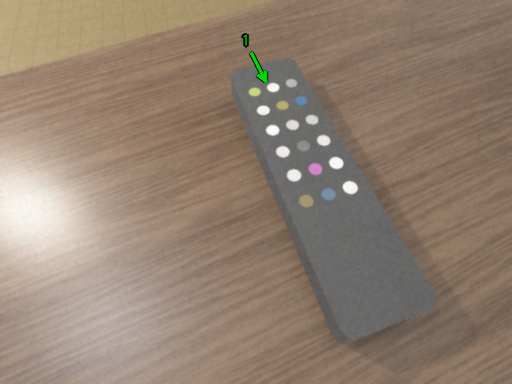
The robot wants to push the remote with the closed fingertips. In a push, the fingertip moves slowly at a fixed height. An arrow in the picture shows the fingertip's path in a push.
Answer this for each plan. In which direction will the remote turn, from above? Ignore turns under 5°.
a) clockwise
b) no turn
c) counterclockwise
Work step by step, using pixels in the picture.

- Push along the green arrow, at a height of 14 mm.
Center of mass: [310, 172]
Path: [251, 53] to [265, 80]
Looking along the push, its line passes 1 mm right of the center of mass.
That leaves almost no lever to turn it.
Answer: b
